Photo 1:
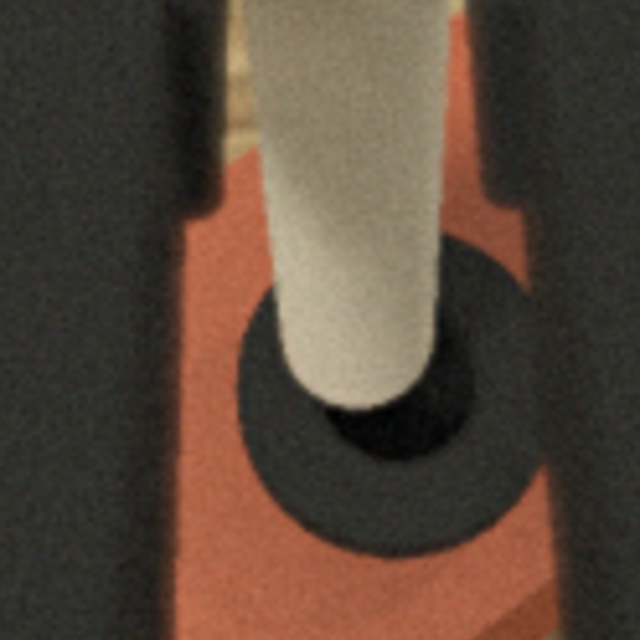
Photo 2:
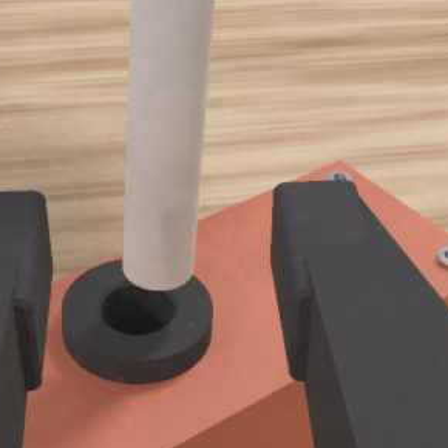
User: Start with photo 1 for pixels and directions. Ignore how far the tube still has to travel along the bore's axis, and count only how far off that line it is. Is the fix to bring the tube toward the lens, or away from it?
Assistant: Toward the lens, 1 mm.
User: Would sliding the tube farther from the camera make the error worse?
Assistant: Yes
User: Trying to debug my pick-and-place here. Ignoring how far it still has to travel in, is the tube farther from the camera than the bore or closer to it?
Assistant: Farther
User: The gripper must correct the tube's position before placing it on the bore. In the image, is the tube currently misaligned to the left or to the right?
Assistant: To the left
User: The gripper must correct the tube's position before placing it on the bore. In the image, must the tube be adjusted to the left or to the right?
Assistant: To the right
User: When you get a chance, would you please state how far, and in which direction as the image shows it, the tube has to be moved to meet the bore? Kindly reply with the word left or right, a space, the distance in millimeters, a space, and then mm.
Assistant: right 3 mm
